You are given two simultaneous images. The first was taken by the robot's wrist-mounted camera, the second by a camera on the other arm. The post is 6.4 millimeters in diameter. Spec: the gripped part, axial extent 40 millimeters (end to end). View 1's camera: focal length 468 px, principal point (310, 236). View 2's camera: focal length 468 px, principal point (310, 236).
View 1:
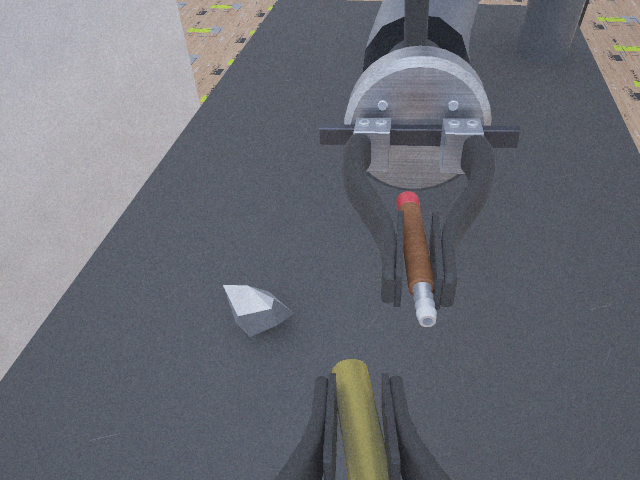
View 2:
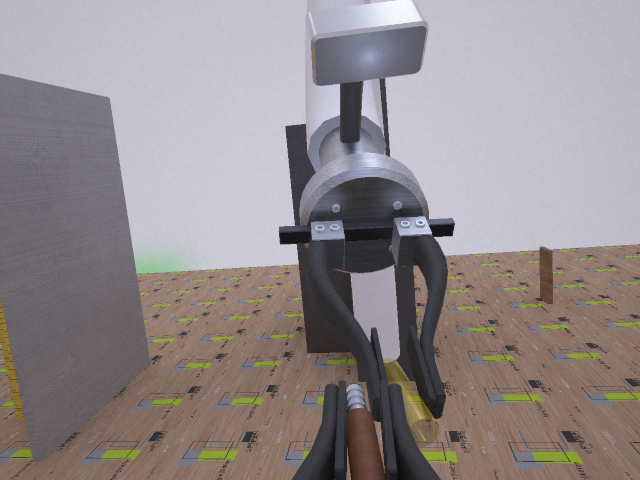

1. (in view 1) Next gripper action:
Swing the gripped part's back end 10° left, pivoting on its leading end. Shift the gripped part 26 mm right and 19 mm to the near side. Then push it straight on.

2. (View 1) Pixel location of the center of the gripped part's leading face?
(349, 369)

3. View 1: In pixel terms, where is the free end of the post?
(427, 321)

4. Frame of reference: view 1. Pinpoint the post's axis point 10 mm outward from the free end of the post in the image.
(432, 347)

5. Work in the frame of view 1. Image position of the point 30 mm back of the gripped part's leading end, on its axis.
(366, 457)

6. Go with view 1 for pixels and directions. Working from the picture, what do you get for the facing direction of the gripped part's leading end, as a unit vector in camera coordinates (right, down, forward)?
[-0.09, -0.59, 0.80]

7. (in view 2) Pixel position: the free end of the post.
(354, 390)

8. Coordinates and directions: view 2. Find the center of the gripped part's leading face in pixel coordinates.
(423, 433)

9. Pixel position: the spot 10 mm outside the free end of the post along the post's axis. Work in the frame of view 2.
(351, 373)

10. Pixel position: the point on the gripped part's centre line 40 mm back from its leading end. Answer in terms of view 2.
(386, 370)

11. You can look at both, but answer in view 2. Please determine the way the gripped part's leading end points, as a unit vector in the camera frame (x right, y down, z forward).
[0.17, 0.27, -0.95]

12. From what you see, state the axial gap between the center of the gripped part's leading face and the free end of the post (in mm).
3 mm

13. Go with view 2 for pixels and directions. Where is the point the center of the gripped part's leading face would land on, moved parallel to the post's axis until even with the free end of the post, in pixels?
(425, 438)

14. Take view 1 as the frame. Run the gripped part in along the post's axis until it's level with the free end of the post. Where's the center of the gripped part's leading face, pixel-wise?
(349, 363)
